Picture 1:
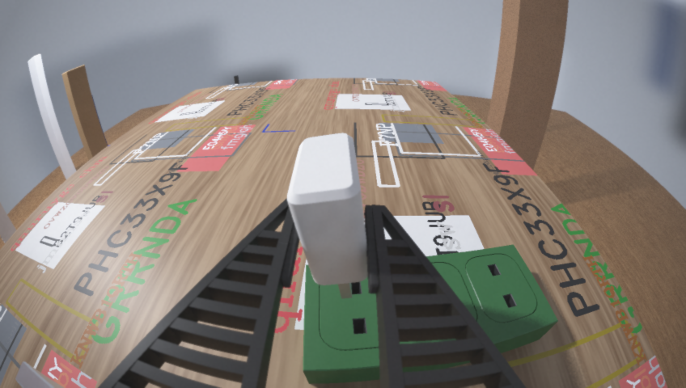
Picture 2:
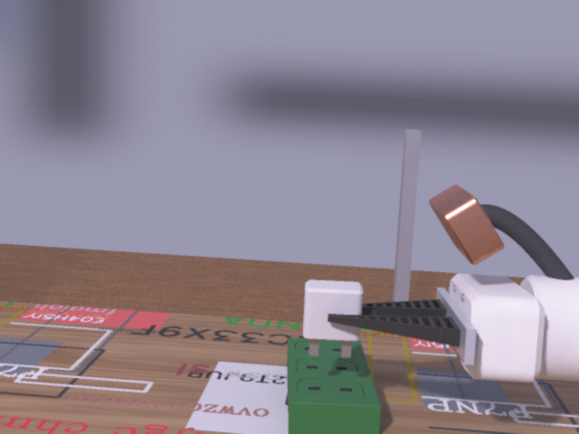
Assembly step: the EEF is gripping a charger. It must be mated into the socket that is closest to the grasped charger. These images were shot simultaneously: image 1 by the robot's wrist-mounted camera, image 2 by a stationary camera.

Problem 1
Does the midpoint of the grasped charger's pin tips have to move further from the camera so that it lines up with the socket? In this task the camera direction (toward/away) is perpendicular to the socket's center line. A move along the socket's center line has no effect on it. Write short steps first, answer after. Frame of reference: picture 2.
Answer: Picture 2: tip at (329, 356), socket at (330, 388)
Picture 1: tip at (345, 270), socket at (357, 305)
Let g be the gap along the axis, d the offset away from picture 2's camera, and s the offset to the right in picture 2
s ≈ -1.7 mm
In picture 2 it looks 21.7 mm out along the axis: 0.92 g + 0.38 d = 21.7
In picture 1 it looks -5.6 mm across the axis (right is positive): 1.0 d + 0.06 s = -5.6
Solving: g = 25.9 mm, d = -5.5 mm
Answer: yes
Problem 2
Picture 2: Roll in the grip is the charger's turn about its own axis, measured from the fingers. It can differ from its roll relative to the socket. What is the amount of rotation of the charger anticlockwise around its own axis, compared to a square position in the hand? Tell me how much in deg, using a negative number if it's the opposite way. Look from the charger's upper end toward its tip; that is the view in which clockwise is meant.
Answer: 3
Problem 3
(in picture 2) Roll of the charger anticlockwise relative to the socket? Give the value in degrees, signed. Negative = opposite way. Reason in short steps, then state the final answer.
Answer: Across its tip, its midline runs from (308, 355) to (350, 357)
Matched to the socket, that would run from (308, 355) to (350, 356)
So it's rolled about 2° clockwise
Answer: -2
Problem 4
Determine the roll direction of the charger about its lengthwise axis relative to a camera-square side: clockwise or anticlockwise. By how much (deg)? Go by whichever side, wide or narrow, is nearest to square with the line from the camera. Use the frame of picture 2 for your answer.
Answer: anticlockwise, 3°
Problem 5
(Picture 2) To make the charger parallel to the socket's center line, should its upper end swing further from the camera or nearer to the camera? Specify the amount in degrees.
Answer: further, 7°
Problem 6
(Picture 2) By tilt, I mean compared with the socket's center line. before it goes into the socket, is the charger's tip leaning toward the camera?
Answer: no
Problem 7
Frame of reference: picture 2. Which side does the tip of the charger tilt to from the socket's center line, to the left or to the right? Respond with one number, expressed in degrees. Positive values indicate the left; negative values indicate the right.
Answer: 0
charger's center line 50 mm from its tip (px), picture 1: (324, 163)
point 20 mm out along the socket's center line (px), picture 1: (358, 281)
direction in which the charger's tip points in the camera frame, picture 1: [0.13, 0.81, 0.57]
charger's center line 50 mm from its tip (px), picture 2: (333, 287)
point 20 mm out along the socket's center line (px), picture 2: (331, 361)
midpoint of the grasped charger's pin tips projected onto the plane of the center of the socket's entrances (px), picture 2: (327, 391)
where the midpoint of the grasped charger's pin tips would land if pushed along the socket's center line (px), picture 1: (345, 302)
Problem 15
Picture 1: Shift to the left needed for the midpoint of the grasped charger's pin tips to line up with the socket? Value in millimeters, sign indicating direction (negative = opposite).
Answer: -5.5
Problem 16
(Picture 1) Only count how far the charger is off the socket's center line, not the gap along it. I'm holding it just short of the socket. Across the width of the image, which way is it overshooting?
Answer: To the left.
